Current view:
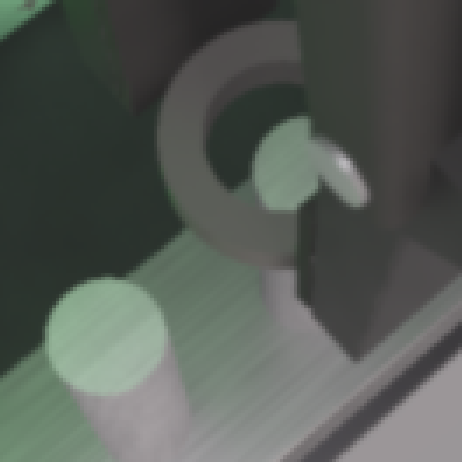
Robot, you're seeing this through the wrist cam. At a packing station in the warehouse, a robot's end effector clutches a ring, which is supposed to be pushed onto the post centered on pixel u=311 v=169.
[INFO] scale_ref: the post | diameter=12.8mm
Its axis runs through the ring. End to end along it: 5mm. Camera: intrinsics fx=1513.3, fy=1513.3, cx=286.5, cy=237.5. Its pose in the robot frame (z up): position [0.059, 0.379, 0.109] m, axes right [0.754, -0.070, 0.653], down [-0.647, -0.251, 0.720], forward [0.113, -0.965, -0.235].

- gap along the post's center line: 31.2 mm
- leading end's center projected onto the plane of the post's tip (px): (284, 258)
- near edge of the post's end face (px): (310, 224)
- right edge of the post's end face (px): (369, 171)
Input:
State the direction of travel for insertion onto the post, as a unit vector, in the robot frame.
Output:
[-0.09, -1.00, 0.00]
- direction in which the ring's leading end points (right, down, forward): [0.00, 0.31, 0.95]
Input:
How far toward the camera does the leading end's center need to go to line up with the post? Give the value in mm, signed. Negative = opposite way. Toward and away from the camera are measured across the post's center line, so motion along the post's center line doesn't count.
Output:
-10.3
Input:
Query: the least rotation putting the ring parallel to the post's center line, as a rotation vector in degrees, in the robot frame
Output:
[0, 0, 0]
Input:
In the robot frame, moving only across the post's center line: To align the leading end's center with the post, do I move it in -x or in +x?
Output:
+x
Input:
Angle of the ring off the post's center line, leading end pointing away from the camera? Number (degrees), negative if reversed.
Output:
0
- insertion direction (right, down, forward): [0.00, 0.31, 0.95]
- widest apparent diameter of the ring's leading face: 243 px
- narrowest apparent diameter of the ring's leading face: 225 px
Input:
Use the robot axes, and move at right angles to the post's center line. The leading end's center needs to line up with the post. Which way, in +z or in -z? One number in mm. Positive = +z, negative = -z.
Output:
-5.8
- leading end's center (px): (283, 154)
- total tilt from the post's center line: 0°
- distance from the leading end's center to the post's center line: 10.7 mm
